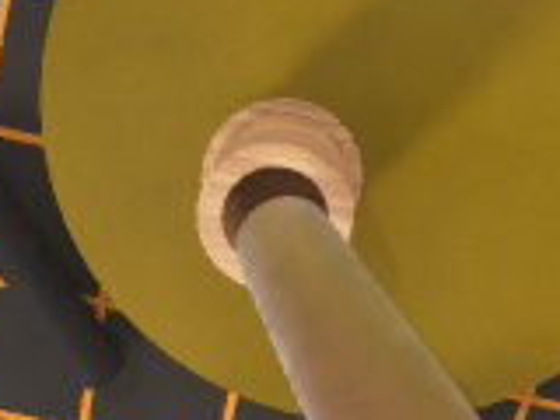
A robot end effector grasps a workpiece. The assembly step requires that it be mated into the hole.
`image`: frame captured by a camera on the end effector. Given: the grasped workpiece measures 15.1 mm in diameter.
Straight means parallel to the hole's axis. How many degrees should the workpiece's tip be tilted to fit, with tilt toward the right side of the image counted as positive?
13°
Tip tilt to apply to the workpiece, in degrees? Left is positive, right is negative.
-13°
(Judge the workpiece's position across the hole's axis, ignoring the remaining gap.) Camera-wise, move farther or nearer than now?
Nearer
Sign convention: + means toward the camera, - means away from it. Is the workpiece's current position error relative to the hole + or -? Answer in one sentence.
The error is -.
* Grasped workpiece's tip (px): [285, 245]
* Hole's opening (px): [275, 218]
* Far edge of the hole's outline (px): [268, 268]
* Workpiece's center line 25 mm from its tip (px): [322, 307]
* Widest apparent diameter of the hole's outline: 108 px
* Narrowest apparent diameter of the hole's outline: 102 px
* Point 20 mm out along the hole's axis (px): [267, 261]
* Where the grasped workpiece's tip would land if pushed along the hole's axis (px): [287, 227]
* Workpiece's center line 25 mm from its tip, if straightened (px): [278, 309]
